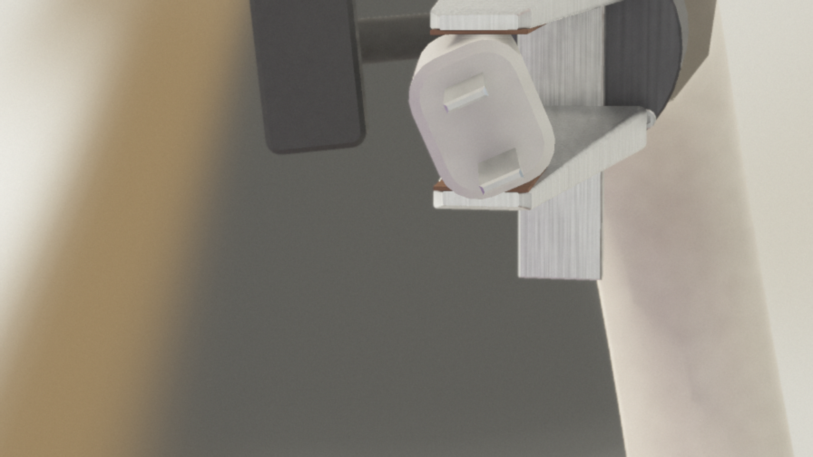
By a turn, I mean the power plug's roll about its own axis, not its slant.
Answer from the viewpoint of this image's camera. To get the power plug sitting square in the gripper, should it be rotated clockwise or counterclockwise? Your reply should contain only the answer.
clockwise

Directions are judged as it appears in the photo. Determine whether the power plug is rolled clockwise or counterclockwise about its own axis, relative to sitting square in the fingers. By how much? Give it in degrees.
counterclockwise, 23°

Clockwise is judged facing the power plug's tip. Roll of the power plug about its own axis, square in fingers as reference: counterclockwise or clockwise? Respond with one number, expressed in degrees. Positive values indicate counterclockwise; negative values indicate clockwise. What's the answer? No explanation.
23
